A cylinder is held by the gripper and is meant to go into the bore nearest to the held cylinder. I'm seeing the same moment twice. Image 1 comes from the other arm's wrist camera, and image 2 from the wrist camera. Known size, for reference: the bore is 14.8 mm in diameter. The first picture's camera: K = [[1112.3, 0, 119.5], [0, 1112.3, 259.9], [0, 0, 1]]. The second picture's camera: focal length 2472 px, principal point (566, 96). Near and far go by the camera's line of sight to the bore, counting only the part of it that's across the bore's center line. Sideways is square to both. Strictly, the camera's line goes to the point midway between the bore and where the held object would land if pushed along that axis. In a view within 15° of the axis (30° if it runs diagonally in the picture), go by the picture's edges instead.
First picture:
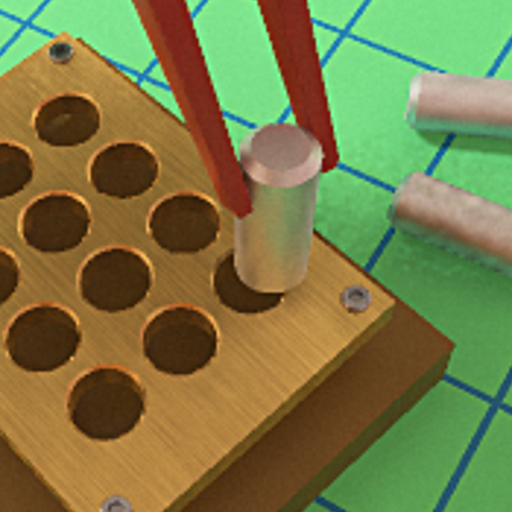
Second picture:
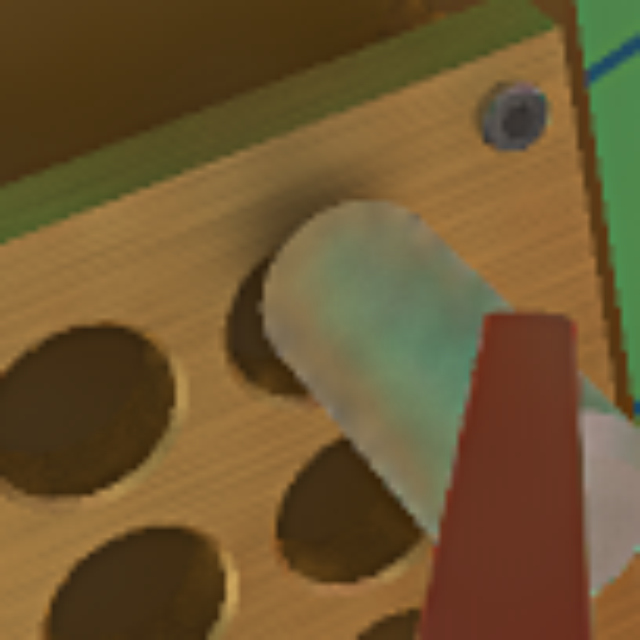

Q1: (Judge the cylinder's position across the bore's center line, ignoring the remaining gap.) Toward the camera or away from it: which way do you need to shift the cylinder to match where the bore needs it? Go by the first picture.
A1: Toward
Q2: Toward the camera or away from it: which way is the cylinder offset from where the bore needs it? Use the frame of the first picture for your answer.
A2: Away
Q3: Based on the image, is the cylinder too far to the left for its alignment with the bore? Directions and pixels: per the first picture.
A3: No
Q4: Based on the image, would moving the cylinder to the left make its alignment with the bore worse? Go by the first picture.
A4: No
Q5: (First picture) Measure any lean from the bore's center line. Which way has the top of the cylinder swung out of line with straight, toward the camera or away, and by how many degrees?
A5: Away from the camera, 3°
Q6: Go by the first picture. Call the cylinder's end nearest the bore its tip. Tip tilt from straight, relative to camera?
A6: 3° toward the camera.
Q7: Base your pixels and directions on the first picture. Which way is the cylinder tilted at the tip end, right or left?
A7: Left
